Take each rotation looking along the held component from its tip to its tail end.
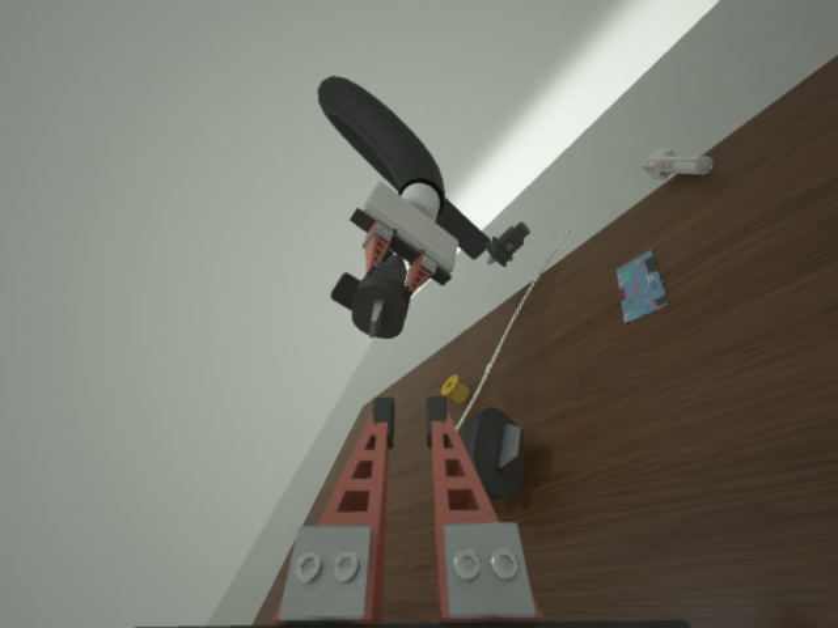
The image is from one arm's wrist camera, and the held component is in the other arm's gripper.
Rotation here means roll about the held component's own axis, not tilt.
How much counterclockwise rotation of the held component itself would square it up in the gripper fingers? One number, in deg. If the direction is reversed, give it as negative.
-25
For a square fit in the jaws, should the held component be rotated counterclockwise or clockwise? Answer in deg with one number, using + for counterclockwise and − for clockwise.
-25
